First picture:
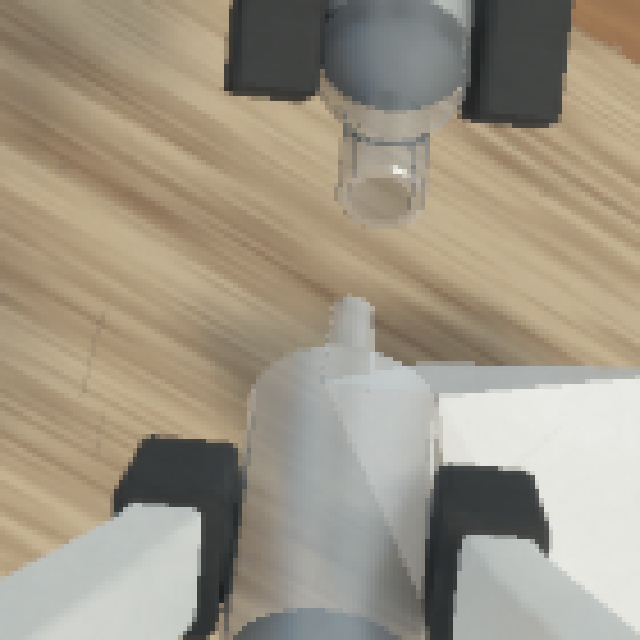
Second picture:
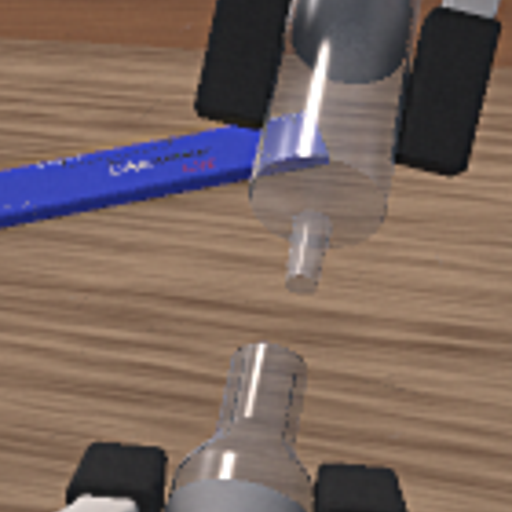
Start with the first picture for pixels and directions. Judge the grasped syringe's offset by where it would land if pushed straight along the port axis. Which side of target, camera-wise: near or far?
Far.
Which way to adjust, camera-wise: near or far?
Near.
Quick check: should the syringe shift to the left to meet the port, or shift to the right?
It should shift to the right.
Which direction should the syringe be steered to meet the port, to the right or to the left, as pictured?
It should be steered to the right.
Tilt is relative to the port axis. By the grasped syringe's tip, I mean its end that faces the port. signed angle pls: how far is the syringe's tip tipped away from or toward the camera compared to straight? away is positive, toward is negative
+2°
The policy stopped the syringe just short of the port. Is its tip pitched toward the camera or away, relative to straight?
Its tip is pitched away from the camera.
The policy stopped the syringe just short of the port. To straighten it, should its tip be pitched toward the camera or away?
Its tip should be pitched toward the camera.
